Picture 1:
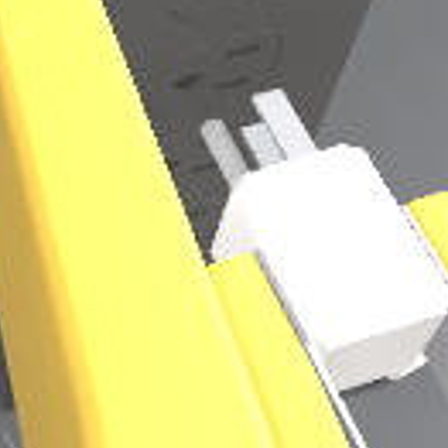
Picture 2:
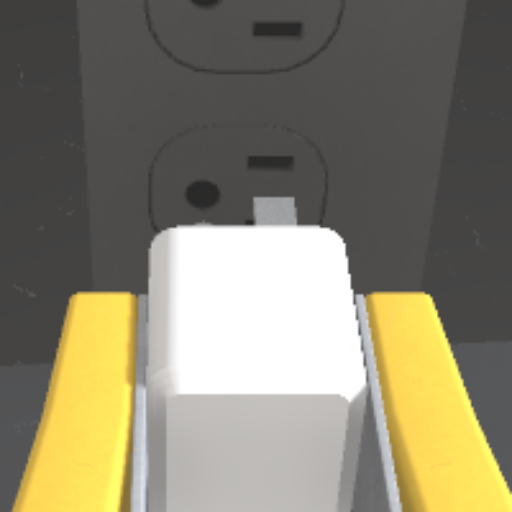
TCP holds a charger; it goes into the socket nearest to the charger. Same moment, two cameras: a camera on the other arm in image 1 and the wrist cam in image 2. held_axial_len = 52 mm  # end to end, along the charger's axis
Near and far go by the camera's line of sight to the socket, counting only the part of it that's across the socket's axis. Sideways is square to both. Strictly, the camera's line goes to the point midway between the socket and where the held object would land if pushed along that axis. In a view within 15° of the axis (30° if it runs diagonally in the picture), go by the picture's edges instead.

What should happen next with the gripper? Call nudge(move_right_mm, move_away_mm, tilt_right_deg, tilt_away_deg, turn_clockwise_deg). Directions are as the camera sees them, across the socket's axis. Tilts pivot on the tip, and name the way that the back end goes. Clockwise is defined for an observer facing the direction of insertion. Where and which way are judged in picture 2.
nudge(0.0, -0.3, 0, 0, 0)
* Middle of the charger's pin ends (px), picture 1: (236, 116)
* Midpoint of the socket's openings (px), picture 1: (214, 75)
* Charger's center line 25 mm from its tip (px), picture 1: (297, 224)
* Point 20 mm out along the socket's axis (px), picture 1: (260, 157)
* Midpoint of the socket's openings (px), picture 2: (237, 196)
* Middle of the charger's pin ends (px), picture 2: (239, 232)
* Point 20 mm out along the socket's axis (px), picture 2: (241, 269)
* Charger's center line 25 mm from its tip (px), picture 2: (245, 332)
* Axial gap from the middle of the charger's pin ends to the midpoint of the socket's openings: 10 mm
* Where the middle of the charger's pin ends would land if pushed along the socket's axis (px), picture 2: (237, 197)
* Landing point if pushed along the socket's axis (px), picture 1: (213, 76)
